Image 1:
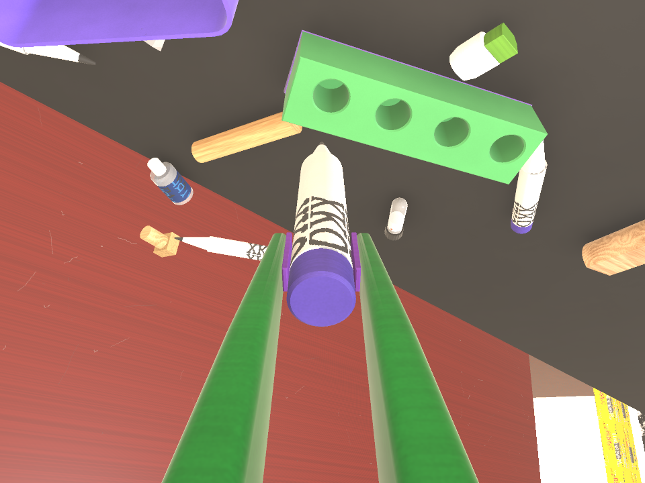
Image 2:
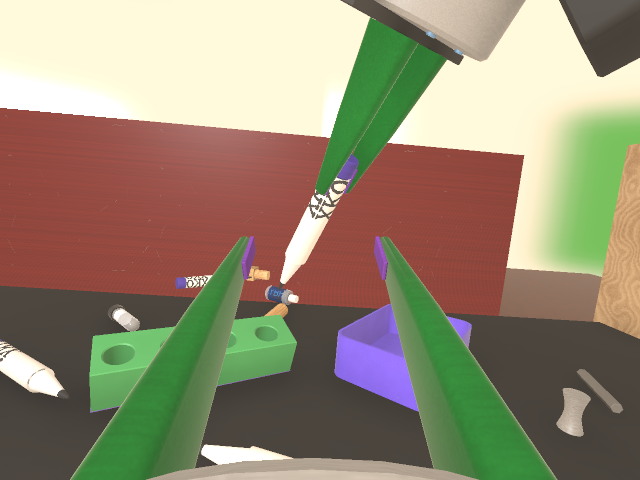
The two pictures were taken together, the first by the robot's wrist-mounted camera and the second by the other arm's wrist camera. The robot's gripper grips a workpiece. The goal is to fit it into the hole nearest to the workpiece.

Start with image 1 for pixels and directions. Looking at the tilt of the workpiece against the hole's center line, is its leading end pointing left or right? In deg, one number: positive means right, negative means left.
-1

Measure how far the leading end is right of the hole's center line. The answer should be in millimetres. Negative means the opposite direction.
-5

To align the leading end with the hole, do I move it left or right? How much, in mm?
right, 5 mm

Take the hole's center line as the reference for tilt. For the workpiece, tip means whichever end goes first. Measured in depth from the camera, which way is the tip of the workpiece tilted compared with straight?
Away from the camera
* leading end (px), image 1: (321, 143)
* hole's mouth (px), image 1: (330, 97)
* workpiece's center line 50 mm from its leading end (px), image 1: (321, 180)
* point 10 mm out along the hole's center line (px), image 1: (330, 105)
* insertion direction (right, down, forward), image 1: [0.02, -0.72, 0.70]
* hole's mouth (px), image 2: (266, 332)
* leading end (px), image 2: (279, 289)
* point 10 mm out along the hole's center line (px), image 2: (268, 324)
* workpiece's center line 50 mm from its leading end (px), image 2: (300, 248)
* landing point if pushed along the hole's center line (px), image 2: (270, 330)
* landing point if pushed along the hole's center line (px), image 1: (323, 98)

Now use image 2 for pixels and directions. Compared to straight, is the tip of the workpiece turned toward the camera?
No

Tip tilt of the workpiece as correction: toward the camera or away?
As correction, the tip should be tilted 12° toward the camera.
